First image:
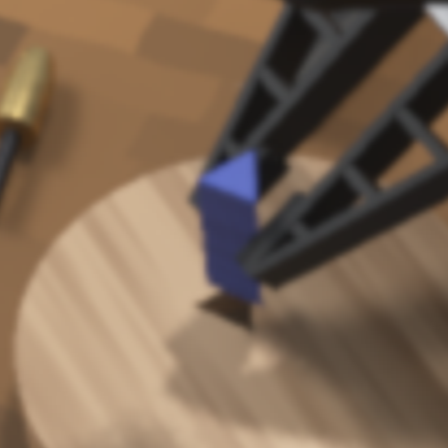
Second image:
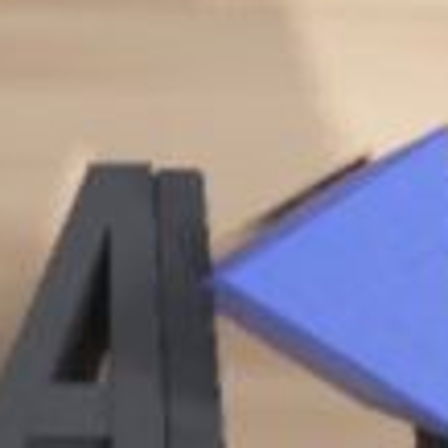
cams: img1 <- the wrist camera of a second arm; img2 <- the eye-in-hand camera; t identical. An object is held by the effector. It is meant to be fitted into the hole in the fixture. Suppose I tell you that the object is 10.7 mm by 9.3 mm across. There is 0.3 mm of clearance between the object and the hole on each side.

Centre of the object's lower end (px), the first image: (242,282)
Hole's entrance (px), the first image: (232,304)
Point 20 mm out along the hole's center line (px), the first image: (232,230)
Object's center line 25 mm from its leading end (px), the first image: (236,188)
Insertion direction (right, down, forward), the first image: [0.01, 0.50, 0.86]
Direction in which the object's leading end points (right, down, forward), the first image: [0.05, 0.48, 0.88]
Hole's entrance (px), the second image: (310,262)
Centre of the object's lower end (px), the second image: (295,287)
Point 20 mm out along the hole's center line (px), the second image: (368,277)
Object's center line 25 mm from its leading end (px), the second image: (370,279)
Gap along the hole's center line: 7.6 mm
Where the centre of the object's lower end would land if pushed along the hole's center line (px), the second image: (279,280)
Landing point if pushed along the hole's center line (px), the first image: (242,309)
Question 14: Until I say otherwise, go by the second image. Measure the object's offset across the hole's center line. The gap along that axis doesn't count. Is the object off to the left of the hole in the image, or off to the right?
It's off to the left.
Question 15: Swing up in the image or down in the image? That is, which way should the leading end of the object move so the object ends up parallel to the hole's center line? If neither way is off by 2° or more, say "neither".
Up
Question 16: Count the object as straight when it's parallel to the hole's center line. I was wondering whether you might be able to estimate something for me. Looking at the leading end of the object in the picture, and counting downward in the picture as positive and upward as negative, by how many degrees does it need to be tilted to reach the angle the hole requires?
-3°
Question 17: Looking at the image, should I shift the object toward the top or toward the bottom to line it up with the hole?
Shift it toward the top of the image.
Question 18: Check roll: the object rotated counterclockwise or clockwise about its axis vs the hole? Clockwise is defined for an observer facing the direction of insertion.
Counterclockwise
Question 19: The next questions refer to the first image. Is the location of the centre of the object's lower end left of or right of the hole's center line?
Right
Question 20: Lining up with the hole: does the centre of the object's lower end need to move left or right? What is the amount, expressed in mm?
Left, 1.7 mm
